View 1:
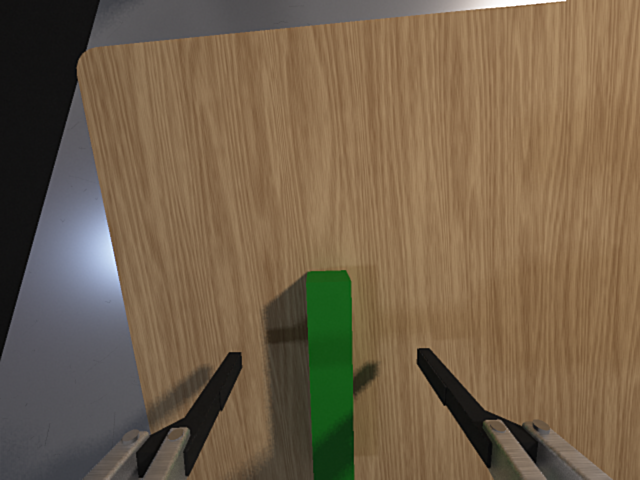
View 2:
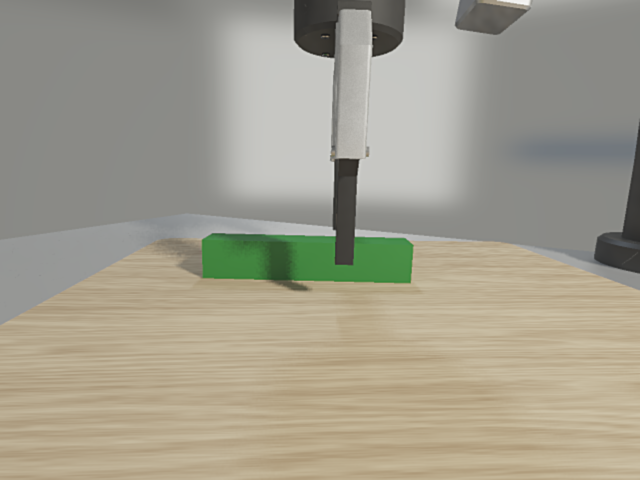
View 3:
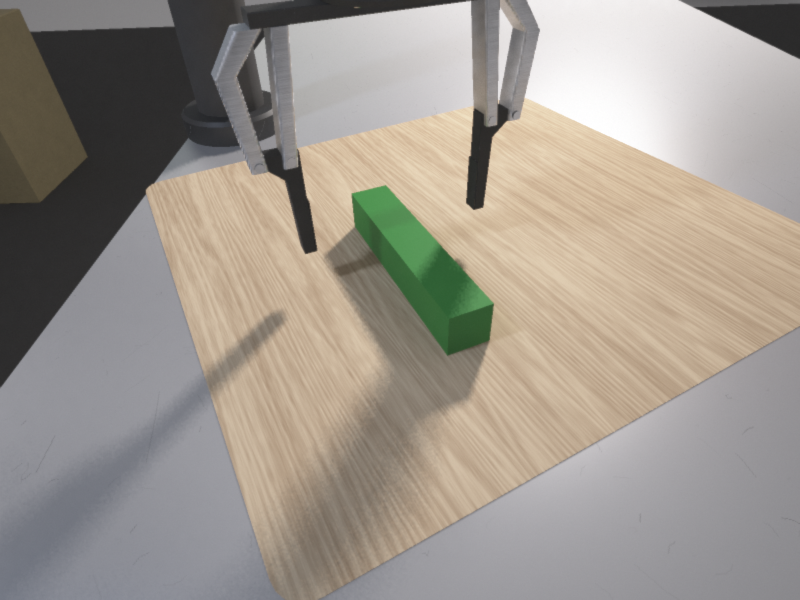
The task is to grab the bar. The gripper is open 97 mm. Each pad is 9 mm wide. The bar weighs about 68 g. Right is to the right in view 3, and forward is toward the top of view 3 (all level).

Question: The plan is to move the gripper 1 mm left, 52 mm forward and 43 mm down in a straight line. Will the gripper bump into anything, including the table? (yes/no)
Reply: yes
